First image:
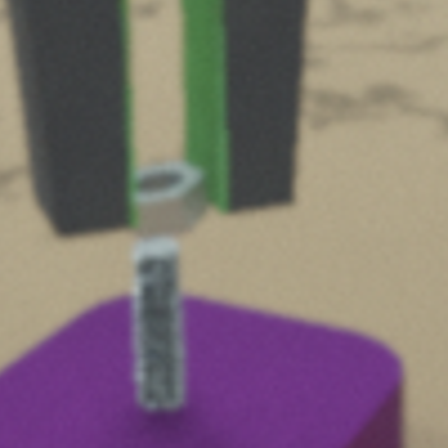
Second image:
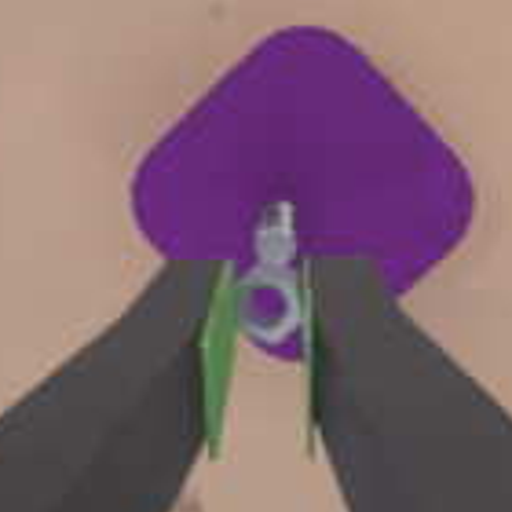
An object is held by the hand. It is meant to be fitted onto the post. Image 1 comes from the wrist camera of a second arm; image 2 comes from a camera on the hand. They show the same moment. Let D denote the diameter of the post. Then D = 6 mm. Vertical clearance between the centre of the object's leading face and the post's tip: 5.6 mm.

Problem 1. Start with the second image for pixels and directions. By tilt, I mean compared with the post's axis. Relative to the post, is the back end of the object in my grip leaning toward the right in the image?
No
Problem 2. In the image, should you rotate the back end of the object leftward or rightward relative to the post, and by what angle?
Rightward, 10°
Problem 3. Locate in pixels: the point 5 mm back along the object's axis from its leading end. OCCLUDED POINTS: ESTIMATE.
(265, 306)
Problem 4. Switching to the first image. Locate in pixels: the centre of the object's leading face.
(165, 220)
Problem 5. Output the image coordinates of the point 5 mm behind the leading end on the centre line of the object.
(157, 182)
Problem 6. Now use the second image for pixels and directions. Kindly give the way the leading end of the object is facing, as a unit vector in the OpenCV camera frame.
[0.12, -0.31, 0.94]
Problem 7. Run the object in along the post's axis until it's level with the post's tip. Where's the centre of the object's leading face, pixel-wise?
(274, 284)
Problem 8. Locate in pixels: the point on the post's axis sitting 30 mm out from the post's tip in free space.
(267, 312)
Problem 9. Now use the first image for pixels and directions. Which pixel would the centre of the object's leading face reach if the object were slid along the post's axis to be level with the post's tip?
(167, 264)
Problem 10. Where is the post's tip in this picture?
(156, 246)
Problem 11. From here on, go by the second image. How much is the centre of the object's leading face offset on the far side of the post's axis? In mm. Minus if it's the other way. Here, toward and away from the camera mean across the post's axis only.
5.6
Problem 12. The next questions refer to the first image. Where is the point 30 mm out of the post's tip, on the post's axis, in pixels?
(148, 11)
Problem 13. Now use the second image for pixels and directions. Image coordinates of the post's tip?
(275, 247)
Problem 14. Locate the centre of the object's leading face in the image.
(272, 295)
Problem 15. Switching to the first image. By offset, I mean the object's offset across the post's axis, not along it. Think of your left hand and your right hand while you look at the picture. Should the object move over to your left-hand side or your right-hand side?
It should move over to the left-hand side.
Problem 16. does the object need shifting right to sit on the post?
no
